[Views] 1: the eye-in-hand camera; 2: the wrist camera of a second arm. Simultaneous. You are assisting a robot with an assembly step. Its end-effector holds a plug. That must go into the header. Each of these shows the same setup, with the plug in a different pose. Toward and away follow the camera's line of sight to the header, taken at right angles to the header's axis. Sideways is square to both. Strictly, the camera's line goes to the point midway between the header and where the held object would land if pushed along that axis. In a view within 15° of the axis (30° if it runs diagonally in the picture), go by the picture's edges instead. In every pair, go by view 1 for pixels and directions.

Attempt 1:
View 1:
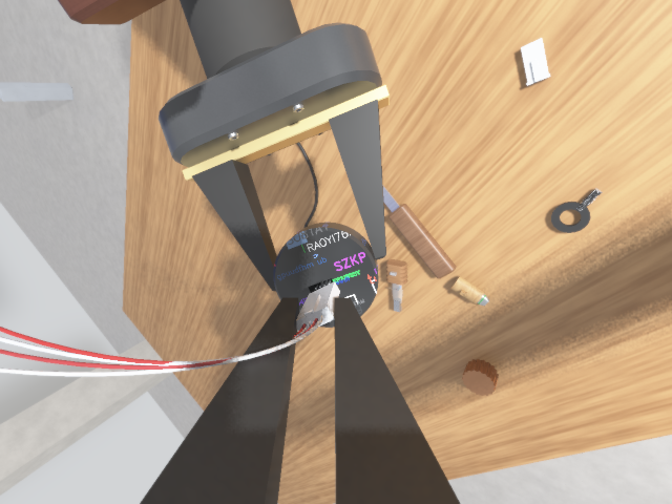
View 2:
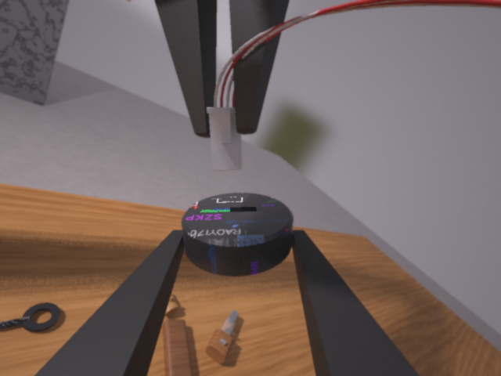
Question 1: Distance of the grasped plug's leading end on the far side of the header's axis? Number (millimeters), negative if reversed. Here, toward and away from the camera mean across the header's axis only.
-8.0

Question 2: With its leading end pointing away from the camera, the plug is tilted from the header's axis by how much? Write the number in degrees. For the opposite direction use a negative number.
0

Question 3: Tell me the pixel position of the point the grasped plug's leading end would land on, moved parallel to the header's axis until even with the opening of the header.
[331, 275]

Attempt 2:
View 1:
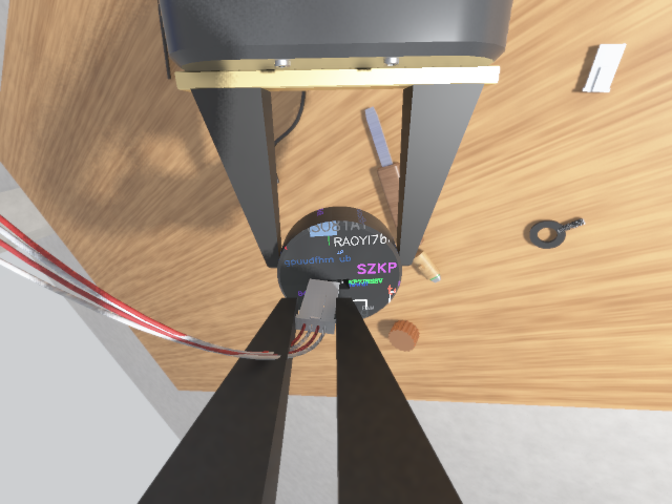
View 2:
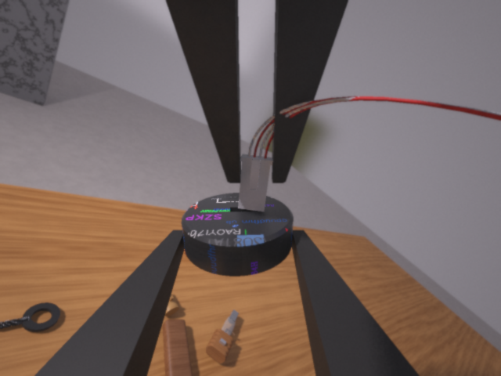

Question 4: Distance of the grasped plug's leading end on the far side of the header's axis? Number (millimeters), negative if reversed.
-0.4

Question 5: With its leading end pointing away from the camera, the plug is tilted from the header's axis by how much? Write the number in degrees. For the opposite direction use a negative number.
3

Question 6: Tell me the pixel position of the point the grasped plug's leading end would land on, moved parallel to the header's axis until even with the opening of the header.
[324, 283]

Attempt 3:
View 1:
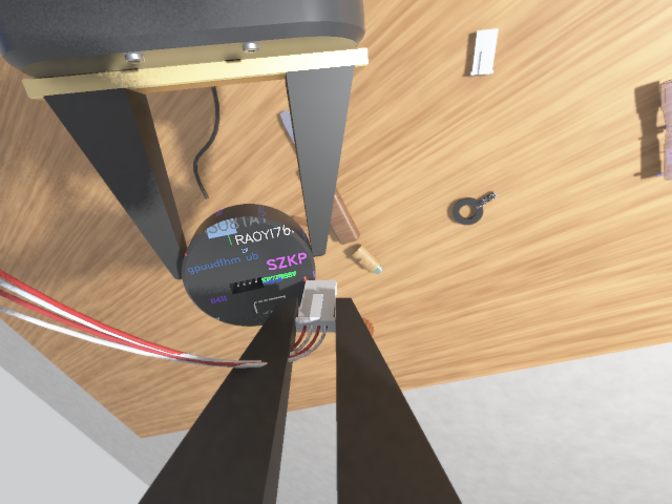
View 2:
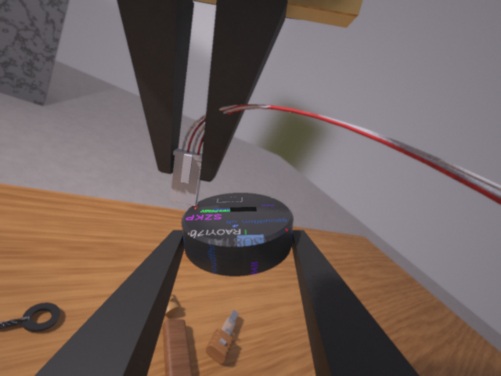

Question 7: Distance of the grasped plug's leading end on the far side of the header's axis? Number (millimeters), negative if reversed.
1.8

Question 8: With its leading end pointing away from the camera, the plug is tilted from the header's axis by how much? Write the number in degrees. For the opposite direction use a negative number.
0

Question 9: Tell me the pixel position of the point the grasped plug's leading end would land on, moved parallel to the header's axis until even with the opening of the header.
[320, 281]

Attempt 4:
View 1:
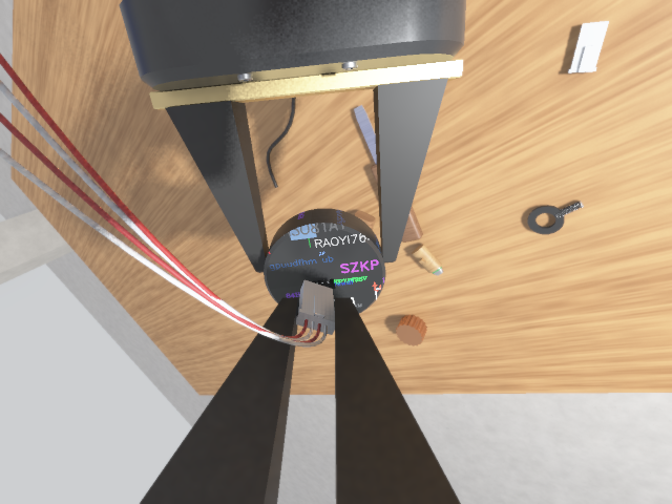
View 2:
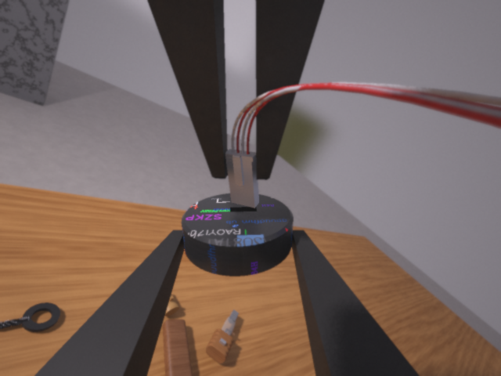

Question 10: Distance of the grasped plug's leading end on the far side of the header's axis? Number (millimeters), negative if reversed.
-1.1

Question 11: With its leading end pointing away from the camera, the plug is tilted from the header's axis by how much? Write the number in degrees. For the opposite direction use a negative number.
10

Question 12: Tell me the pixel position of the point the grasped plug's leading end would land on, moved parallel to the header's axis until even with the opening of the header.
[316, 283]

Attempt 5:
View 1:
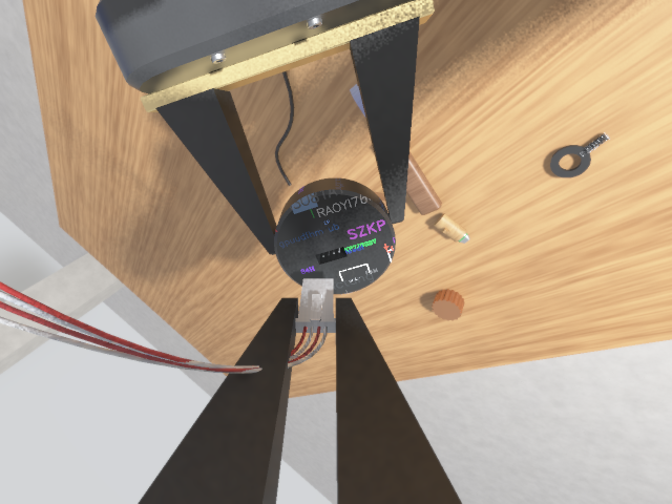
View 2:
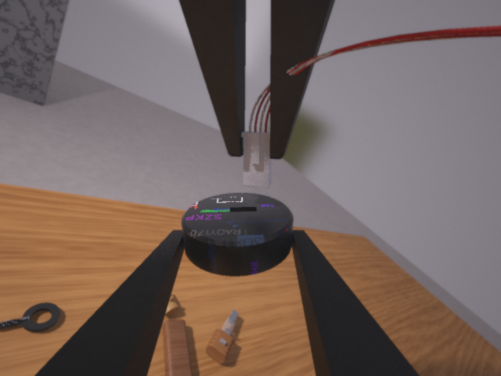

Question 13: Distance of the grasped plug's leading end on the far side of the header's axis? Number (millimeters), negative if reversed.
7.4

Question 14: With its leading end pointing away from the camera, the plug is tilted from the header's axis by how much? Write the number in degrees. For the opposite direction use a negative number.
0

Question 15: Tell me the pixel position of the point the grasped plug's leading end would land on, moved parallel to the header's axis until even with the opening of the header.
[319, 268]
